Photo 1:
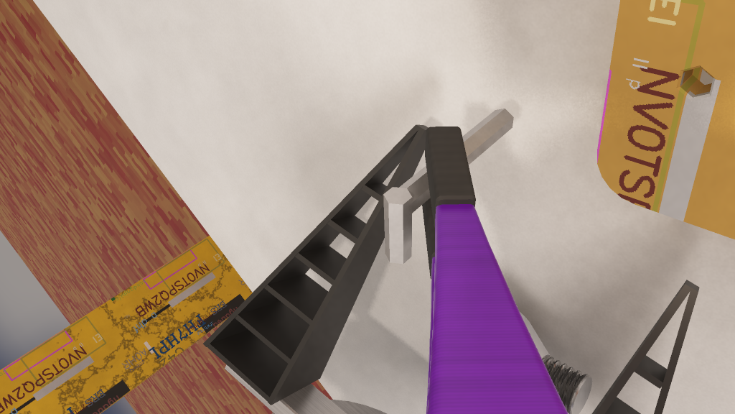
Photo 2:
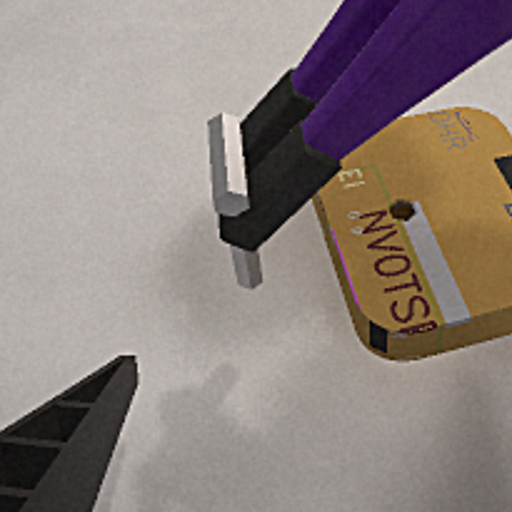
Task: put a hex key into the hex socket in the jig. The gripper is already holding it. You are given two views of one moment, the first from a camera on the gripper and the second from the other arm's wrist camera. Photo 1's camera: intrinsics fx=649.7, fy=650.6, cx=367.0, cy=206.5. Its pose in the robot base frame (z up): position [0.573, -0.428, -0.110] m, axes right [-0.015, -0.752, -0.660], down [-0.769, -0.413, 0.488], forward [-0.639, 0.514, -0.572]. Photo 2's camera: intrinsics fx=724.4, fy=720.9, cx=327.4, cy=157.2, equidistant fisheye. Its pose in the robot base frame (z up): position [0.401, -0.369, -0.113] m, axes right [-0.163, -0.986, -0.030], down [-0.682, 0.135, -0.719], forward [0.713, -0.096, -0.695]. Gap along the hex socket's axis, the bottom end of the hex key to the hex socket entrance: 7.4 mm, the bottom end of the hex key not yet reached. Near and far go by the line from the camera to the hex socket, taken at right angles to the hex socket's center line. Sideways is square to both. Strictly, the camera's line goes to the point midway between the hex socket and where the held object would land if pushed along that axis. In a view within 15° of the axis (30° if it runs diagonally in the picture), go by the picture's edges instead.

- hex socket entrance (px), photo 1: [695, 83]
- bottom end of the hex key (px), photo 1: [504, 118]
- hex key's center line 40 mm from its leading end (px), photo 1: [399, 205]
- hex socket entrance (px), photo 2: [402, 209]
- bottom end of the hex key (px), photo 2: [250, 279]
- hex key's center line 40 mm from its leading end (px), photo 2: [225, 140]
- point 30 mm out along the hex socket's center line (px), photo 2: [408, 111]
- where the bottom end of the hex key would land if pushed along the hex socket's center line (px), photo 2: [254, 299]
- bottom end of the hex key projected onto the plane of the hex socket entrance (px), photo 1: [520, 105]
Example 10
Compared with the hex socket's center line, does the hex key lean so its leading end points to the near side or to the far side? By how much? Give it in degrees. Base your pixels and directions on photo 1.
near side, 2 degrees
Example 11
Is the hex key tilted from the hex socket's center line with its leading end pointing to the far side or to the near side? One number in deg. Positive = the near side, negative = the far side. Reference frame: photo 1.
2
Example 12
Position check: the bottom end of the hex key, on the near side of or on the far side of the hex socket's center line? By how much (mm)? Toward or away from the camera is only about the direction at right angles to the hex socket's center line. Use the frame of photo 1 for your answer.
far side, 35 mm
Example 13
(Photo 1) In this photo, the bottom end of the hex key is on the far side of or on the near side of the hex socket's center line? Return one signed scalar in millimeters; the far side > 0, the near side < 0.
35
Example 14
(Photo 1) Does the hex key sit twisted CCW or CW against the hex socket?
It sits twisted 5° CW.
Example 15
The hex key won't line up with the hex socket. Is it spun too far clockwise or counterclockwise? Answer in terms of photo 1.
It's spun 5° too far clockwise.
